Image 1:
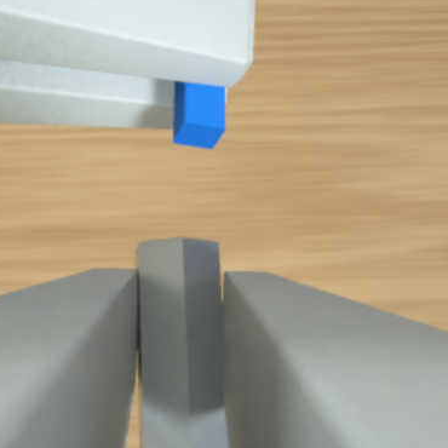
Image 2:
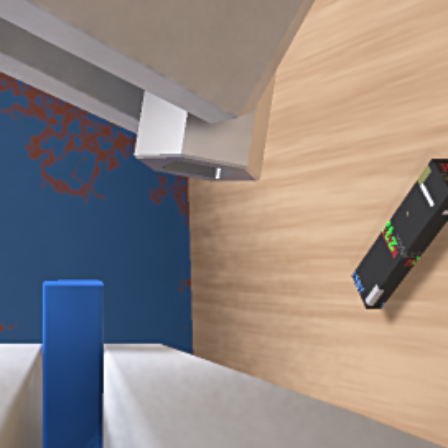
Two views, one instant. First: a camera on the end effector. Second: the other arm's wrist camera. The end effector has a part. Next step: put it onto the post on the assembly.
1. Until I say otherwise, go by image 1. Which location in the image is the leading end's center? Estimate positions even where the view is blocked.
(175, 245)
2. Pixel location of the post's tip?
(198, 136)
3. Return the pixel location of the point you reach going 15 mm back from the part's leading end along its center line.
(179, 343)
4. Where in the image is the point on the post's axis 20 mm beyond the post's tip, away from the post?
(197, 265)
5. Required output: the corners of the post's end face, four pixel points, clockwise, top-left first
(184, 122), (226, 129), (212, 149), (172, 143)
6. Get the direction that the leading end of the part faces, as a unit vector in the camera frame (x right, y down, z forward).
[-0.03, -0.96, 0.27]
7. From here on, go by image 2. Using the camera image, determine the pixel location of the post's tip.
(73, 282)
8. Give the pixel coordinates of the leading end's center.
(197, 169)
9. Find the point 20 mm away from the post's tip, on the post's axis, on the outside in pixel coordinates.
(72, 95)
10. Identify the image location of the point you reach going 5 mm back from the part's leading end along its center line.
(204, 124)
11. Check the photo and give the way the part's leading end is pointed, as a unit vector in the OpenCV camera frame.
[-0.16, 0.98, -0.07]
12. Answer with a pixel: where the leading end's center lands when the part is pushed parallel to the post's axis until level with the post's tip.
(197, 282)
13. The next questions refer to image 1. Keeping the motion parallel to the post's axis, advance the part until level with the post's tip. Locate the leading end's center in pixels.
(177, 176)
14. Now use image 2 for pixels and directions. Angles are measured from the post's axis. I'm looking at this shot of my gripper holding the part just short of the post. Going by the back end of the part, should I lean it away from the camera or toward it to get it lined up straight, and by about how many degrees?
Toward the camera, 6.8°
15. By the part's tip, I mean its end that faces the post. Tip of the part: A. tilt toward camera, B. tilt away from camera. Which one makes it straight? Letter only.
B
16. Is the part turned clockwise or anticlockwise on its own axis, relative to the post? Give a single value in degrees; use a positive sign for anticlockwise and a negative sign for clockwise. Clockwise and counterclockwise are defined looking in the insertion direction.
8.1
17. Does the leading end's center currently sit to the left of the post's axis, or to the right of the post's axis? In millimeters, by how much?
13.3 mm right
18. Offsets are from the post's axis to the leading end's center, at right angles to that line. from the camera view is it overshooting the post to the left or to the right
to the right
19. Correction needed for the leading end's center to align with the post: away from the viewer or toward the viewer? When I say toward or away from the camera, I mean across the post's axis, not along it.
toward
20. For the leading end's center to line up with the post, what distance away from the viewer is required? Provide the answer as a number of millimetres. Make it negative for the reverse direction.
-1.4
